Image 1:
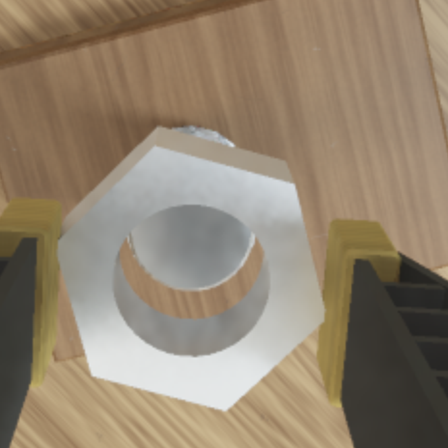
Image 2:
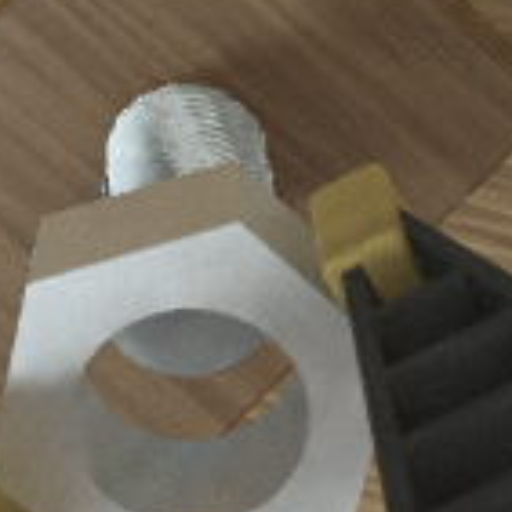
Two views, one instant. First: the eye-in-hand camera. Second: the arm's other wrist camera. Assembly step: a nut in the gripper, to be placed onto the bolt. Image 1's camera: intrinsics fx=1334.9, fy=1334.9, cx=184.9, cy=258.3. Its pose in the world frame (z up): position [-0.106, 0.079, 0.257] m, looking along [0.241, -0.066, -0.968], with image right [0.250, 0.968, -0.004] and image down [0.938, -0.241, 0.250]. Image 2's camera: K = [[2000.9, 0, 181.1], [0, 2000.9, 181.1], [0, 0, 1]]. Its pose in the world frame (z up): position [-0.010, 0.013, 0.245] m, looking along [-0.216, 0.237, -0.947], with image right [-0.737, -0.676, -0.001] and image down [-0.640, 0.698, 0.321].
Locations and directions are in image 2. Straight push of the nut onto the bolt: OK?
Yes. It's lined up and straight, so push it straight on.
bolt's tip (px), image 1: [191, 231]
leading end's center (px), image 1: [191, 250]
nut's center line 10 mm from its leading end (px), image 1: [191, 268]
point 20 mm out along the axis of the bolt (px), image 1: [191, 264]
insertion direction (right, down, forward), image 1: [0.00, -0.25, 0.97]
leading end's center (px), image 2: [189, 341]
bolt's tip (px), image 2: [189, 292]
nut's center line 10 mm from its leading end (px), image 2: [189, 385]
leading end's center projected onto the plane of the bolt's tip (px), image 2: [189, 293]
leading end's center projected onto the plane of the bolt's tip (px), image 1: [191, 230]
